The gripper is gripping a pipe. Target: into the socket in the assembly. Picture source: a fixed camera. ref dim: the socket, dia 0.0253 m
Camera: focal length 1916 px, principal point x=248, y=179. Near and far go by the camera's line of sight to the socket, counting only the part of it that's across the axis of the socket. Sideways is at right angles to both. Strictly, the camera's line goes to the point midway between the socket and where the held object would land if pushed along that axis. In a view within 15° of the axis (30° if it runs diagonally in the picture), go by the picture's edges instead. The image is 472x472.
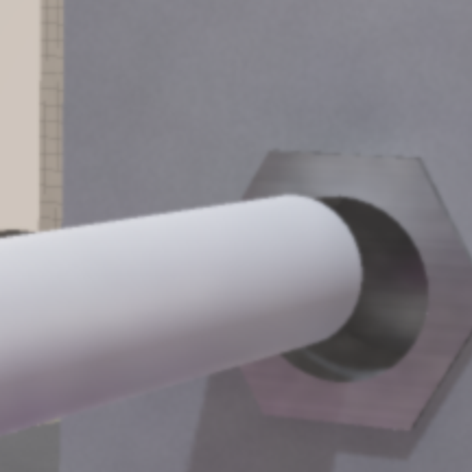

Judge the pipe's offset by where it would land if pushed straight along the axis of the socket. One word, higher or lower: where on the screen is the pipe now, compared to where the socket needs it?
higher
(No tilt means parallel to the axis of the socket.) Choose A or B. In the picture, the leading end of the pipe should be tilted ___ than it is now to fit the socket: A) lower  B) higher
B
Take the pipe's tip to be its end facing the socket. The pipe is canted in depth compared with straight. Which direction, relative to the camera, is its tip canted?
Toward the camera
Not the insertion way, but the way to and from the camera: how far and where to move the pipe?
4.4 mm closer to the camera
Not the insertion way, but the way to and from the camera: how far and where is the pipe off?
4.4 mm too far from the camera
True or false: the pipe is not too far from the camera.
False
